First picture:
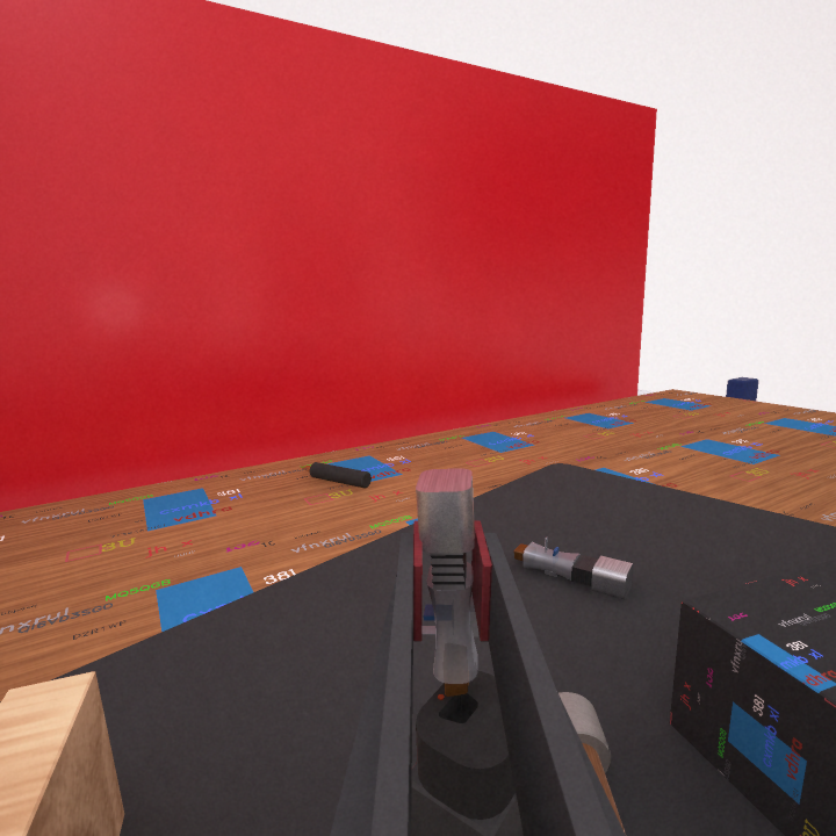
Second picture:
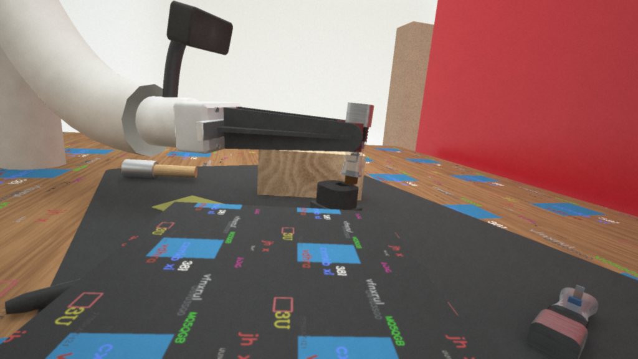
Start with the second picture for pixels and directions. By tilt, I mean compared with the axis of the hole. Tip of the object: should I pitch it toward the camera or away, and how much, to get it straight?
Away, 1.8°

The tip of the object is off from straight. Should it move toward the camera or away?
away

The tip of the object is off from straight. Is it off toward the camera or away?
toward

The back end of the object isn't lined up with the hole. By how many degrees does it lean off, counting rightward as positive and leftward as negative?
+2.0°

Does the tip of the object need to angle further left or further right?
Further right

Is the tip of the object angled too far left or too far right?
Too far left

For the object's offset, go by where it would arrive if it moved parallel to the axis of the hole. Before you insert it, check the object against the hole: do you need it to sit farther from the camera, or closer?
Farther

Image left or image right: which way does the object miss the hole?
Image right

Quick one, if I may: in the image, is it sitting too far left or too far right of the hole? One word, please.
right

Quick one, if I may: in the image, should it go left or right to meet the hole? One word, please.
left
